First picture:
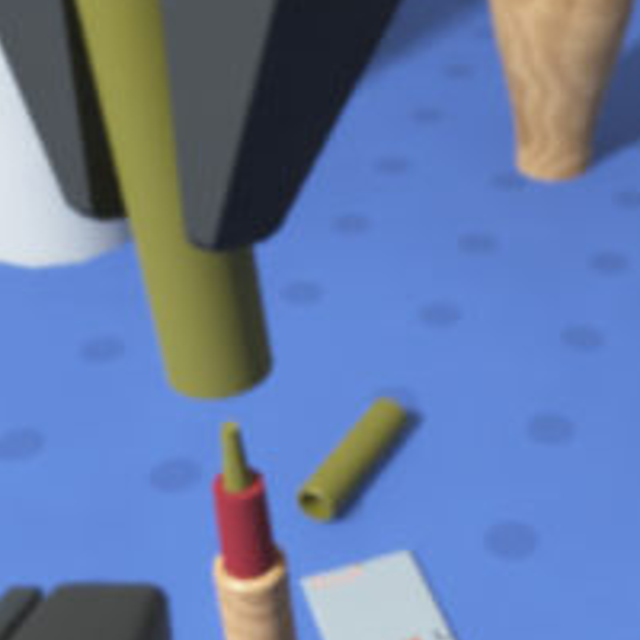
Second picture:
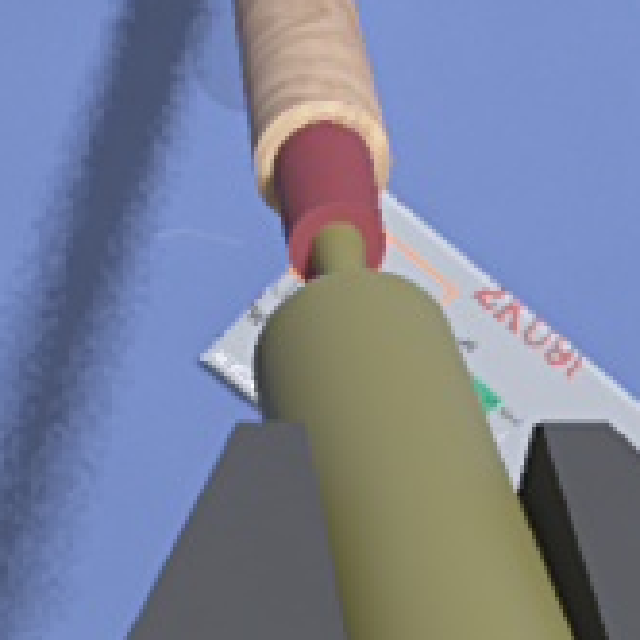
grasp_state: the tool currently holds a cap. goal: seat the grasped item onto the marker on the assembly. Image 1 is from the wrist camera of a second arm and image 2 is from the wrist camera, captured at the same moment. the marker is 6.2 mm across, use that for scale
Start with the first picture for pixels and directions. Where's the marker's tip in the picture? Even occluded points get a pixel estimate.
(229, 426)

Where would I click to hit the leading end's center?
(221, 370)

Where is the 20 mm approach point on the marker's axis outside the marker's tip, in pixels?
(204, 263)

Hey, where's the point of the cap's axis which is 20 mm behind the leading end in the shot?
(184, 191)

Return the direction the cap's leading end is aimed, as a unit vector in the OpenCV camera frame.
[0.02, 0.79, 0.61]

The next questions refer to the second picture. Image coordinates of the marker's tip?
(347, 305)

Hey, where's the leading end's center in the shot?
(353, 360)

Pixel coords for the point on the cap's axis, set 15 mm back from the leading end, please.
(395, 497)

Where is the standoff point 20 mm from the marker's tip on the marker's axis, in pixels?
(379, 478)

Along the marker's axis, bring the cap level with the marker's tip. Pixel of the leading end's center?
(342, 299)

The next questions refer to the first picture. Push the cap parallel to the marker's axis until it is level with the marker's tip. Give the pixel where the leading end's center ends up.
(229, 429)

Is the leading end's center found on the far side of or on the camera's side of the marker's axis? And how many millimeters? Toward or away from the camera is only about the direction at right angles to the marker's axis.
0.5 mm to the camera's side

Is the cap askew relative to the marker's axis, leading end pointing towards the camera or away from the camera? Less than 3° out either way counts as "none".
none

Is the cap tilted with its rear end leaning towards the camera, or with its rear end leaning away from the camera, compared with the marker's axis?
away

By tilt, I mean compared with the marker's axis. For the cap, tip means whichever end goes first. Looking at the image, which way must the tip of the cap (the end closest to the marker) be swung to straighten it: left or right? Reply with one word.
left

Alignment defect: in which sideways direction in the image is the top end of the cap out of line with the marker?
Left
